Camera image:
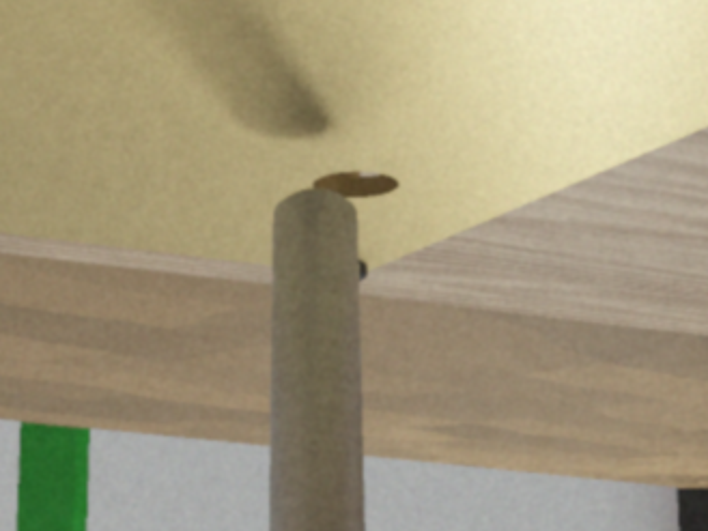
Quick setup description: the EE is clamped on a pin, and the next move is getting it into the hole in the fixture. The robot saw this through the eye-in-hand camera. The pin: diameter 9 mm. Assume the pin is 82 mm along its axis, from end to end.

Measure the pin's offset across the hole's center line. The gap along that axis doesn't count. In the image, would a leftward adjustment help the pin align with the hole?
No

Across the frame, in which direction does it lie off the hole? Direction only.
left

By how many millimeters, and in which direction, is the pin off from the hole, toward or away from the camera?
9.9 mm toward the camera

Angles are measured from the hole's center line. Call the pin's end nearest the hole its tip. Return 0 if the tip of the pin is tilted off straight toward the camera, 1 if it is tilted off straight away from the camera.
1
